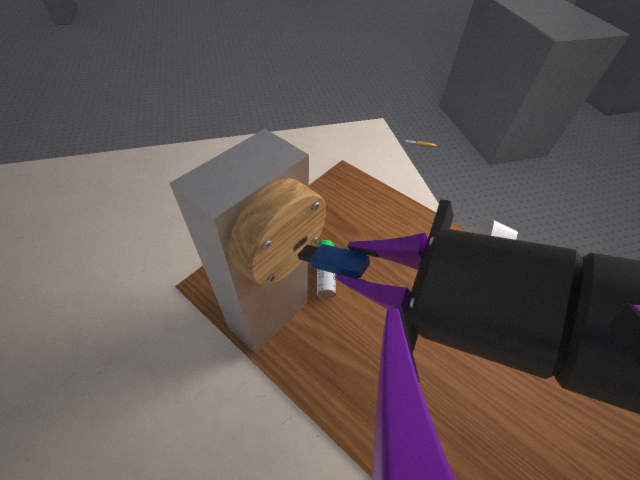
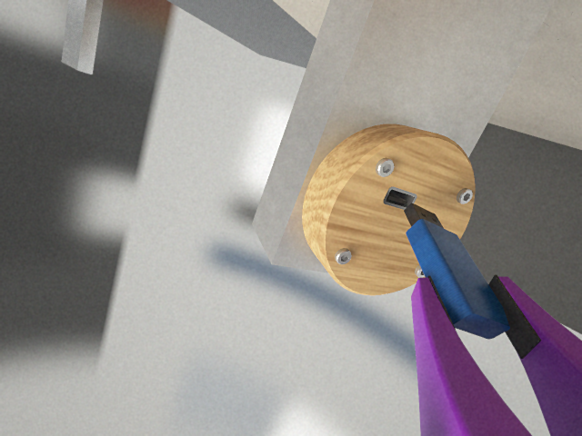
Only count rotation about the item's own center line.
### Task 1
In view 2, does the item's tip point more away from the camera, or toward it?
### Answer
away
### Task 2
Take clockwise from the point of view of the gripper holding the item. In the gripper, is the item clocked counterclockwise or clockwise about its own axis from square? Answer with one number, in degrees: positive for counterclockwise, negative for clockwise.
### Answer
-29
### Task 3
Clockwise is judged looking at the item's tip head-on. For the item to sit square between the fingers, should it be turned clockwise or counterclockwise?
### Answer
clockwise
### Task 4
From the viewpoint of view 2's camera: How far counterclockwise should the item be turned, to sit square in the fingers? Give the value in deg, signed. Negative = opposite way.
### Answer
29
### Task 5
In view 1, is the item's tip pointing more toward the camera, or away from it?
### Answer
away
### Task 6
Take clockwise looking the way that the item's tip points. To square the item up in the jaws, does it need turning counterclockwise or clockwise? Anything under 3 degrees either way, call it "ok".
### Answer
counterclockwise
